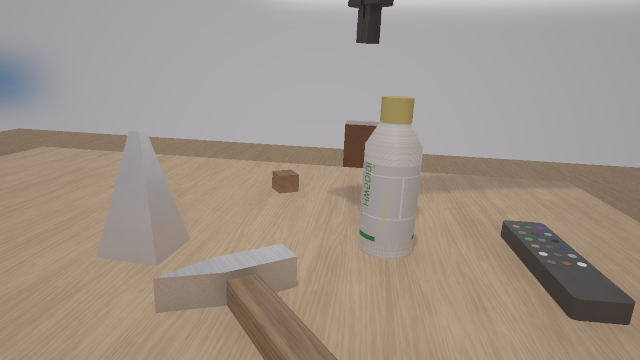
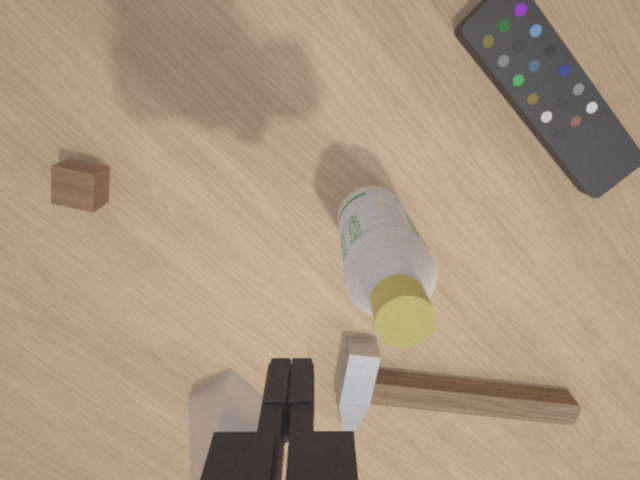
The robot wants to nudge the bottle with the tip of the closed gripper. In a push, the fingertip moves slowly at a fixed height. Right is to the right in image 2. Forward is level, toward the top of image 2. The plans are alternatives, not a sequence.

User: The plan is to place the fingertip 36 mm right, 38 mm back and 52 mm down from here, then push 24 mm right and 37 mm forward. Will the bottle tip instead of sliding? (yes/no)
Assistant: yes

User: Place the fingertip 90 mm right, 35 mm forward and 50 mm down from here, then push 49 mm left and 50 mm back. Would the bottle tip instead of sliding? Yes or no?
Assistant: Yes

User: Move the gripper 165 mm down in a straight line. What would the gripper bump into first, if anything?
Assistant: The bottle
